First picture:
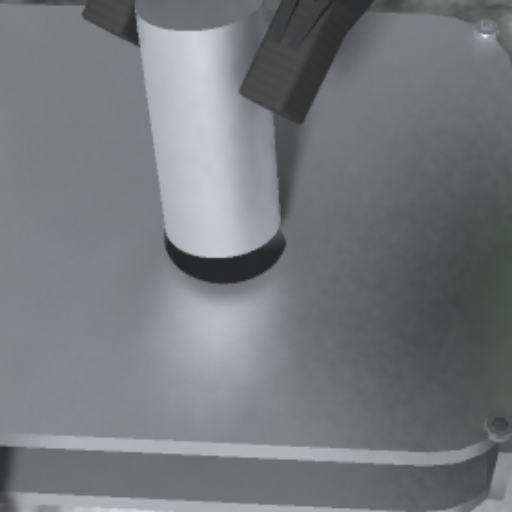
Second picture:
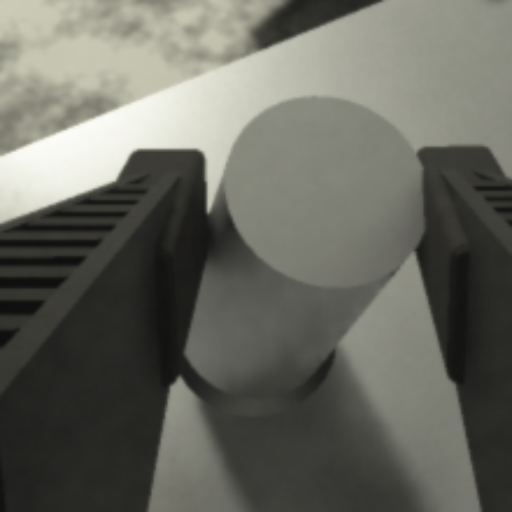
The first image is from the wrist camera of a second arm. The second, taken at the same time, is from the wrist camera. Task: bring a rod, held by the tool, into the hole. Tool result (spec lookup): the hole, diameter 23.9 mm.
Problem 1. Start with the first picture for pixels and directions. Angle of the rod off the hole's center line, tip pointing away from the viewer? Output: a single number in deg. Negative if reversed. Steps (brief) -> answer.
Tip at (222, 223)
30 mm back along its center line: (208, 84)
If it were straight, that would be at (217, 108)
The difference has a component of 28.9 px away from the viewer
At about 4.08 px/mm, that's 28.9 / 4.08 = 7.1 mm
Its top leans asin(7.1 / 30) = 14° that way, so its tip points toward the viewer
Final answer: -14
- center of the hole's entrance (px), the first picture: (225, 235)
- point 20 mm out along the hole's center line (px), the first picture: (222, 163)
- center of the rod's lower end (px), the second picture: (254, 321)
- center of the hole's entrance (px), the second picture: (254, 338)
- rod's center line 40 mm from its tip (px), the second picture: (316, 211)
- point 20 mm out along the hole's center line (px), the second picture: (253, 268)
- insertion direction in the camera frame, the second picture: [-0.03, 0.56, 0.83]
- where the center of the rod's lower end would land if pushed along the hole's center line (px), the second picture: (254, 335)
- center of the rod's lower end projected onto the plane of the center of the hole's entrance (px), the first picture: (223, 237)
